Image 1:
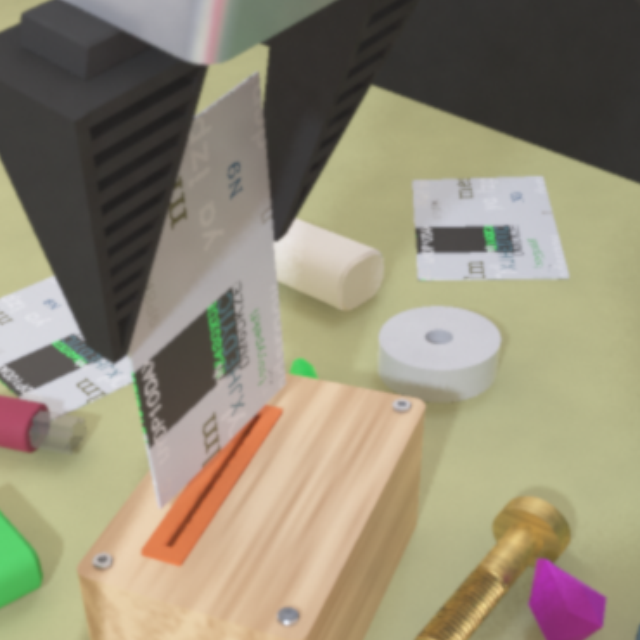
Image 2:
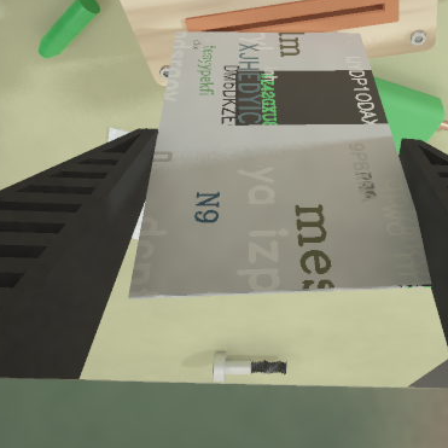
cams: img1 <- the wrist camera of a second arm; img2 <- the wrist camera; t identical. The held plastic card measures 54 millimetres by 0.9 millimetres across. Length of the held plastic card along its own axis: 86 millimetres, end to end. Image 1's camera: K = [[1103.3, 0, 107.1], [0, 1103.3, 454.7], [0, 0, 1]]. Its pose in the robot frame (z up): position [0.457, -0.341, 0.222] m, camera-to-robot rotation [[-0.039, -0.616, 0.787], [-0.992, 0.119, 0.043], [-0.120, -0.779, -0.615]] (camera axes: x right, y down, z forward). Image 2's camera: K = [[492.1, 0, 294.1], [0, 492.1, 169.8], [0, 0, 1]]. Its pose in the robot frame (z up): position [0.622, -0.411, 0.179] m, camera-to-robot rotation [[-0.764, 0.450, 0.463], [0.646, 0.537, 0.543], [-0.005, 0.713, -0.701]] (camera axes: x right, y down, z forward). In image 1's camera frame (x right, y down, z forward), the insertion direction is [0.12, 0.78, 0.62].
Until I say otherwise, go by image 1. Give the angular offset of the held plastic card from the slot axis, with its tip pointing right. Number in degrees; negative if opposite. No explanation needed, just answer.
+3
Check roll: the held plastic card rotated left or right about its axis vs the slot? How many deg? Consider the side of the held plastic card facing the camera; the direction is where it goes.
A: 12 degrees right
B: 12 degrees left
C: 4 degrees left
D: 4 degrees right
B
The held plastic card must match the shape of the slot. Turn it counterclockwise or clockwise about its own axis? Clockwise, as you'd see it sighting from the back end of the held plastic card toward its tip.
counterclockwise
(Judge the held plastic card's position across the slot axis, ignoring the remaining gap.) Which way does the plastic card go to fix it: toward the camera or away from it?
Toward the camera, 5.9 mm.
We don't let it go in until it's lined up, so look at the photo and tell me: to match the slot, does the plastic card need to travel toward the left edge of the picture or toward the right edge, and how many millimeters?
Toward the left edge, 2.8 mm
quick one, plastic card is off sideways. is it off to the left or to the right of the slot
to the right
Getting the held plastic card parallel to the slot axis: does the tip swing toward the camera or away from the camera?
toward
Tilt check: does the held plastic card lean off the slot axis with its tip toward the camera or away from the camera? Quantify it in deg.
away, 3 degrees
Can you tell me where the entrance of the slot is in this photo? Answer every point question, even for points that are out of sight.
(216, 475)
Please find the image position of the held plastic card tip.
(225, 443)
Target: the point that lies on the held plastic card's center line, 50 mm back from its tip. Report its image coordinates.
(202, 277)
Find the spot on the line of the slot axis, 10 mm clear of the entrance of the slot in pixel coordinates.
(213, 444)
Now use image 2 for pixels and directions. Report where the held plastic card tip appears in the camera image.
(269, 33)
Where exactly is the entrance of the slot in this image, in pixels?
(291, 20)
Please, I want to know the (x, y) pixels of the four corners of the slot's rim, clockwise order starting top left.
(204, 31), (381, 4), (381, 10), (206, 36)
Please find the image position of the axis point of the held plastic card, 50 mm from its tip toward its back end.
(277, 149)
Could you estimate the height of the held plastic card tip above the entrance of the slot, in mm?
5.2 mm
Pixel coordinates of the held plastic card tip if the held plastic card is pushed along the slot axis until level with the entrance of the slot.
(270, 24)
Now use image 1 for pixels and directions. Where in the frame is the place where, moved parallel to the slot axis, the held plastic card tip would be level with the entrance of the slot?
(226, 459)
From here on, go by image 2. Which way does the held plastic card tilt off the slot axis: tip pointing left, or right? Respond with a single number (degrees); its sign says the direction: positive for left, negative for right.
+4
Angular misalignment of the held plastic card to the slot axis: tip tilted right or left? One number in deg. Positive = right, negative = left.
-4
